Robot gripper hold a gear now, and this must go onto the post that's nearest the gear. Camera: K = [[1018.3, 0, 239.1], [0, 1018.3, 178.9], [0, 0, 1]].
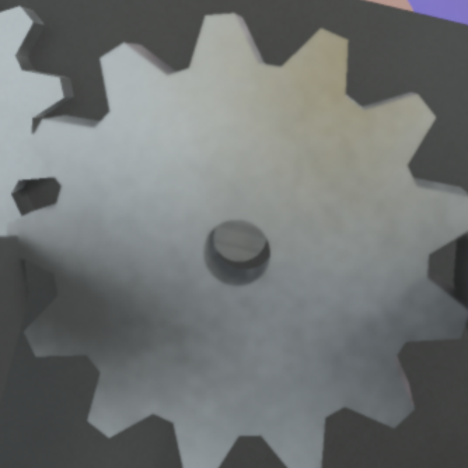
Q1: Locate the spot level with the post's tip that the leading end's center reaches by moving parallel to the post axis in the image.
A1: (244, 234)
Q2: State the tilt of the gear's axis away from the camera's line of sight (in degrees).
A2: 11°
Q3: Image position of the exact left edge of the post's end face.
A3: (211, 234)
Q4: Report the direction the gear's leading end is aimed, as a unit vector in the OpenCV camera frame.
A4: [0.10, -0.11, 0.99]
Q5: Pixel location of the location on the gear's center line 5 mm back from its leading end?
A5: (239, 247)
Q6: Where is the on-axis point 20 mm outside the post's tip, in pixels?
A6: (237, 270)
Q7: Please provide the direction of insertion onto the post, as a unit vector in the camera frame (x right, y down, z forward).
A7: [0.01, -0.10, 1.00]
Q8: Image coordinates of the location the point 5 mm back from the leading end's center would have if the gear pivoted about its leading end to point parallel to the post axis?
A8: (244, 246)
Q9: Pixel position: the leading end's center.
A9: (244, 238)
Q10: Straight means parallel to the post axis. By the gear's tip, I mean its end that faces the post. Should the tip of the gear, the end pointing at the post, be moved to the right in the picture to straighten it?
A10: No
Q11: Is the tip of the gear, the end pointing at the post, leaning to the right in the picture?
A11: Yes
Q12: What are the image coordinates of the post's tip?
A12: (239, 234)
